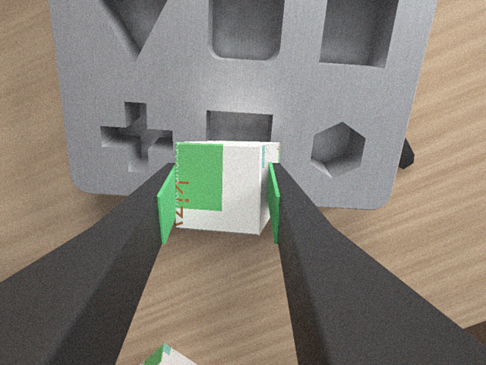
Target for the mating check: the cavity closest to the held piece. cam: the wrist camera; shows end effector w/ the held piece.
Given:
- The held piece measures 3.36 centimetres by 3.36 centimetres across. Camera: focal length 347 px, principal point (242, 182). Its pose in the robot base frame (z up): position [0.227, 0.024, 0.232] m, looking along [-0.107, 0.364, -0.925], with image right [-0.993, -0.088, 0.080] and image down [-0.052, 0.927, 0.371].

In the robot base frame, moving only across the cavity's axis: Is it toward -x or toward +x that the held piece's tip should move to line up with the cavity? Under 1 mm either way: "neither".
+x
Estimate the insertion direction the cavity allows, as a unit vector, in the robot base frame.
[-0.08, 0.00, -1.00]
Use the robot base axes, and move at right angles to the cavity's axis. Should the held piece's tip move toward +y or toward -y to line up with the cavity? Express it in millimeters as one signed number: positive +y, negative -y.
-11
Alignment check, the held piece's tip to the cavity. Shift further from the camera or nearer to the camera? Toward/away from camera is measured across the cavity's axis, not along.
Nearer
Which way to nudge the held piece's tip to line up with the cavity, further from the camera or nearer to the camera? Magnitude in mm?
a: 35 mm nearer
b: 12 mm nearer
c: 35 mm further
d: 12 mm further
b
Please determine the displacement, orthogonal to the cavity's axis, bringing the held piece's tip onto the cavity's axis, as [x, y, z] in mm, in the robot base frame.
[7.2, -11.4, -0.6]
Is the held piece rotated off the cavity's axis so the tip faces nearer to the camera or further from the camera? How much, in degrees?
14 deg further
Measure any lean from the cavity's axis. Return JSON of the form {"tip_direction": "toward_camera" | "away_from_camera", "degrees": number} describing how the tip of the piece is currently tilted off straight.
{"tip_direction": "away_from_camera", "degrees": 14}
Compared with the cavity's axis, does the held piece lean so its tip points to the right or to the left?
Right
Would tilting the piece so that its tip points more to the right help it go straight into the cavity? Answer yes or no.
no
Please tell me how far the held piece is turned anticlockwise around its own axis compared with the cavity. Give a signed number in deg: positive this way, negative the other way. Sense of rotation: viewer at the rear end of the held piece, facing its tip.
4
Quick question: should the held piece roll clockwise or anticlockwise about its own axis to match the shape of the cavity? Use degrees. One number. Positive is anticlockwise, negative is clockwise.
-4
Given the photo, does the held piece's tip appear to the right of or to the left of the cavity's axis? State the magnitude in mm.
6 mm right
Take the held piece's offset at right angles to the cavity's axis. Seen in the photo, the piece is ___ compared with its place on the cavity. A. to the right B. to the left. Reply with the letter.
A
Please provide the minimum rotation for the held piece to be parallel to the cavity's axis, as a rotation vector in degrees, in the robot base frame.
[-13, -13, 1]
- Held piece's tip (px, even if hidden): (248, 172)
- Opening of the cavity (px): (237, 144)
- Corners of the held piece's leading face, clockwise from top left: (221, 142), (279, 143), (276, 202), (220, 199)
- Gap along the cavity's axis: 13 mm
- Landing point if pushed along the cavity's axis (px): (248, 164)
